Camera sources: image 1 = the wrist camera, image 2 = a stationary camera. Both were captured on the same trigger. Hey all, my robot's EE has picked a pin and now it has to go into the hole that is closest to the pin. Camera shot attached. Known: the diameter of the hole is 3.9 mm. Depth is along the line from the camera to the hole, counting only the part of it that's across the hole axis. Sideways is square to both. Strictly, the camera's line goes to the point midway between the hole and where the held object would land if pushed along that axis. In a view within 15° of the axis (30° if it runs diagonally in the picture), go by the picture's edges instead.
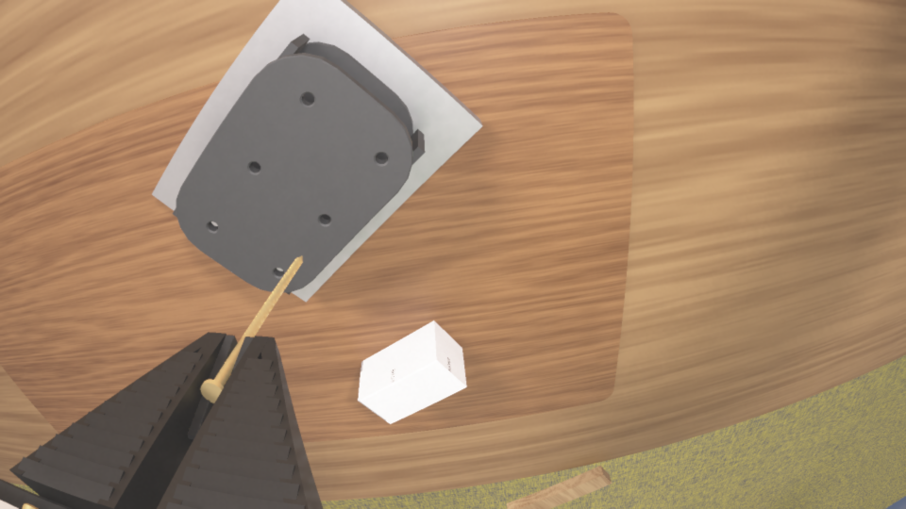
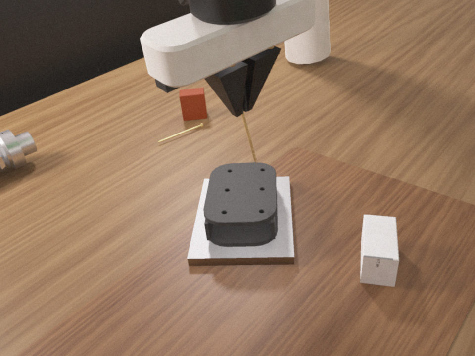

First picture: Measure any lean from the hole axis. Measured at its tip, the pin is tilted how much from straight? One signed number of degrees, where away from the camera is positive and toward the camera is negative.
+8°
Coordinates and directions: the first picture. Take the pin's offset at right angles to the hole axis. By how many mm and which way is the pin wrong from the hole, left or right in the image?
3.3 mm left
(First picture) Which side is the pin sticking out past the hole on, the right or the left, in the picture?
left
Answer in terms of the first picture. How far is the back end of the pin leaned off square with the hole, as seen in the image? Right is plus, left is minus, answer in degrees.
-8°
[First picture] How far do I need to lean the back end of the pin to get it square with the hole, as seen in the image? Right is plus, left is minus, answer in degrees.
8°
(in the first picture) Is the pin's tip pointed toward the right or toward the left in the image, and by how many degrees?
Toward the right, 8°
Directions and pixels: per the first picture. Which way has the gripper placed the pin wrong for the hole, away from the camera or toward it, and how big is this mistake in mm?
Toward the camera, 1.4 mm.
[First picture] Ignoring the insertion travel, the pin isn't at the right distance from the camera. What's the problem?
It's too close to the camera.
